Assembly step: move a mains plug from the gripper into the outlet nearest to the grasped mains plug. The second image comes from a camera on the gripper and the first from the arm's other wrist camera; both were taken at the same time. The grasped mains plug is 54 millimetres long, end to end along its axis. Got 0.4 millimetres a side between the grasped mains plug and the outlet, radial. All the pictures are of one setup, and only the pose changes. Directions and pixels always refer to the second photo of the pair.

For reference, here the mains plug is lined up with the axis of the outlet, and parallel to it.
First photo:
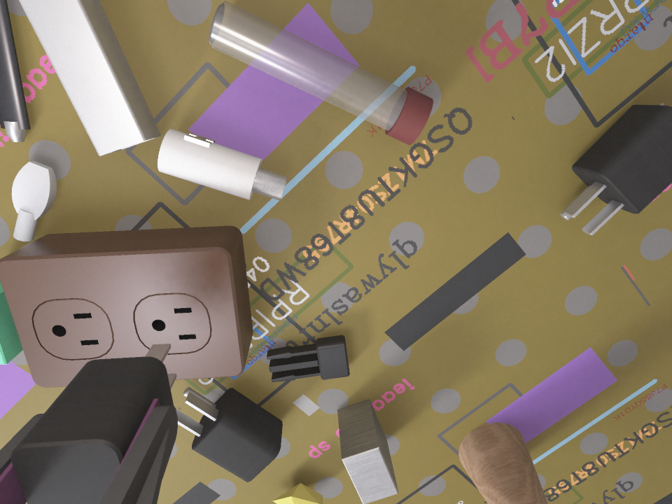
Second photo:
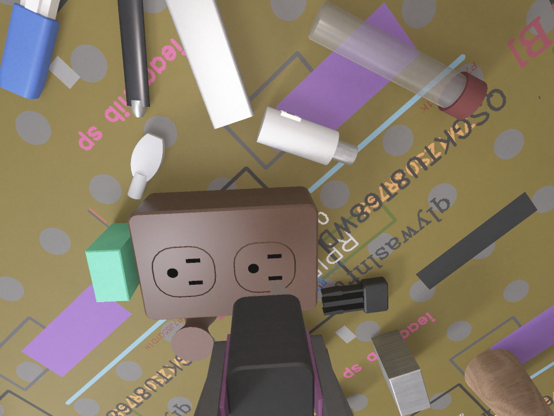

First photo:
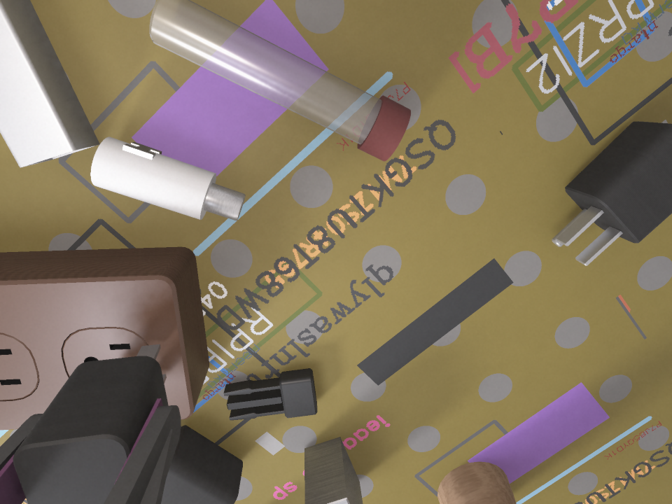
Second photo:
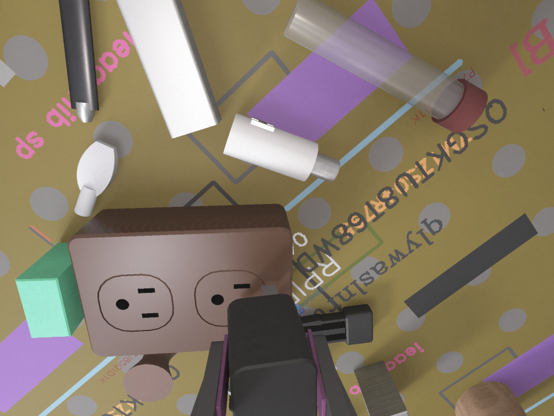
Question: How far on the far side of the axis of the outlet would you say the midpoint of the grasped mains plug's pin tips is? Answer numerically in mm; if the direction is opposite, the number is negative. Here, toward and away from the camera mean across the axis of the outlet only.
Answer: -1
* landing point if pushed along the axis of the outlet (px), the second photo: (257, 297)
